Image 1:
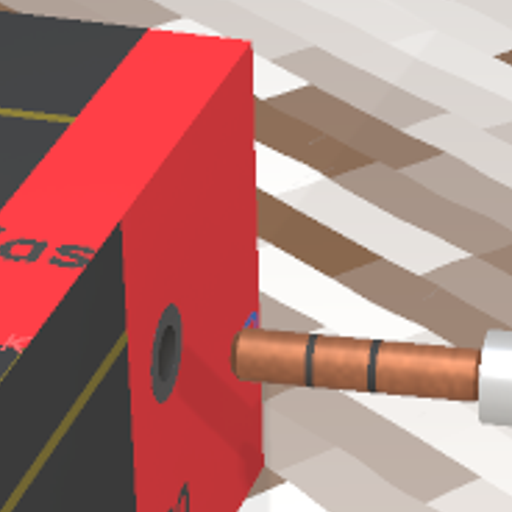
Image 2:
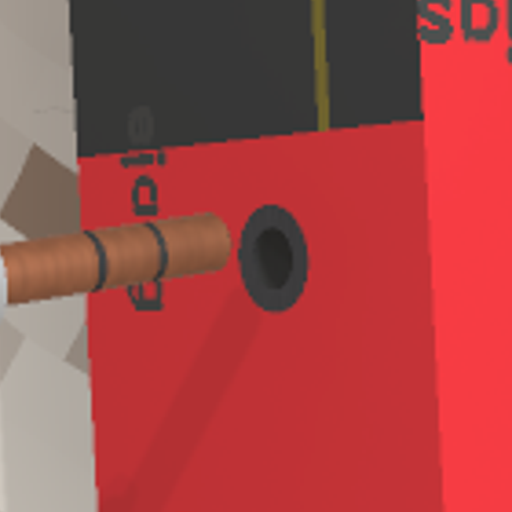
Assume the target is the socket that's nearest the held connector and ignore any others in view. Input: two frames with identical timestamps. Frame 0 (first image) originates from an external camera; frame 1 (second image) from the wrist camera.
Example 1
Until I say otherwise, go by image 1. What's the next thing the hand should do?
Swing the held connector's back end 2 degrees down in the image and 4 degrees toward the camera, pivoting on its tip. Shift the held connector 1.1 mm down in the image and 3.4 mm away from the camera. Then slide it straight in.
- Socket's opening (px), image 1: [166, 353]
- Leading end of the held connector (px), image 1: [234, 353]
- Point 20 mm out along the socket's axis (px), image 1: [329, 374]
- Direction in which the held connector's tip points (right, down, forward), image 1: [-0.99, -0.10, 0.05]
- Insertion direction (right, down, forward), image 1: [-0.99, -0.13, 0.11]
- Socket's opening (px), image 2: [272, 258]
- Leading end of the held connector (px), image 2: [218, 240]
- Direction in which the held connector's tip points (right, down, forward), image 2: [0.89, -0.14, 0.42]
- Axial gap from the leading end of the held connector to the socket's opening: 9.2 mm
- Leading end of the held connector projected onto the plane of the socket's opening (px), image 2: [287, 236]
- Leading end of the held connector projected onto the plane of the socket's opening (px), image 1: [159, 343]

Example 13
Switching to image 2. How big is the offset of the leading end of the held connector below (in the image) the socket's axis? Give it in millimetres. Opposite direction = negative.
-2.3

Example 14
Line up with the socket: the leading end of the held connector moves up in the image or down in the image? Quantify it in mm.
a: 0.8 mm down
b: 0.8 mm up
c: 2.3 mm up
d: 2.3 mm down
d
